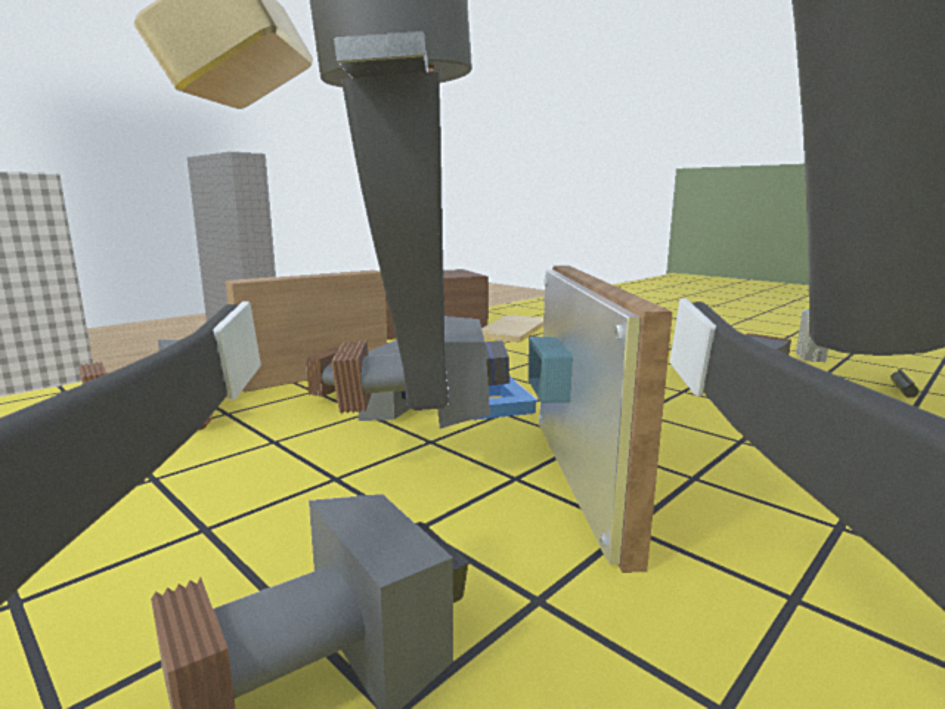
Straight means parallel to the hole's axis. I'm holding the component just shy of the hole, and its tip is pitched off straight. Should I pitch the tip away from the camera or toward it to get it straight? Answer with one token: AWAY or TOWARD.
AWAY
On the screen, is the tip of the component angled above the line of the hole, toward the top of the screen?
Yes
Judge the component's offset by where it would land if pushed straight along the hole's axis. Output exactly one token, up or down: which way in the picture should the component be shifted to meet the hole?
down
